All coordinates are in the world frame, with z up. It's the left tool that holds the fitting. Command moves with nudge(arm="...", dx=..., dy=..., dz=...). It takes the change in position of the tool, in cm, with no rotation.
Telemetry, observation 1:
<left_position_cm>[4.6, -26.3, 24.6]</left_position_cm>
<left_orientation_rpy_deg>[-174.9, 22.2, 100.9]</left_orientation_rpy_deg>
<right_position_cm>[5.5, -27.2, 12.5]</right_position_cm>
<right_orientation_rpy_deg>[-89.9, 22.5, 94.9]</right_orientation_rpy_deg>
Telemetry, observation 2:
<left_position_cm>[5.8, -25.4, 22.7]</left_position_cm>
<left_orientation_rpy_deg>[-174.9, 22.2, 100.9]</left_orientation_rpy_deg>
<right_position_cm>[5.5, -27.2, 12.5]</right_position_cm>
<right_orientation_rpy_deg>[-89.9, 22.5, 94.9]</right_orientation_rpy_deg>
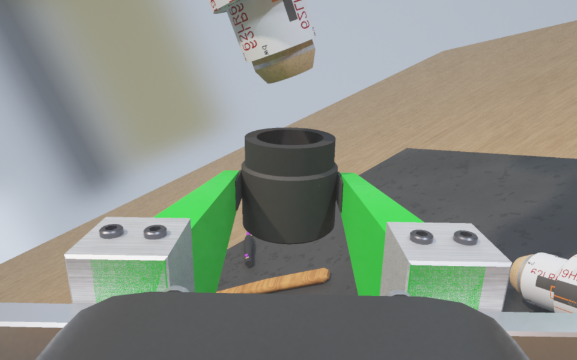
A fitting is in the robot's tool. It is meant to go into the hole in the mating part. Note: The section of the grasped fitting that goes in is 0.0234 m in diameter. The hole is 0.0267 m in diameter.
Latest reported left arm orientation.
[-174.9, 22.2, 100.9]

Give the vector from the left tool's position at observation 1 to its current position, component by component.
[1.2, 0.9, -1.9]
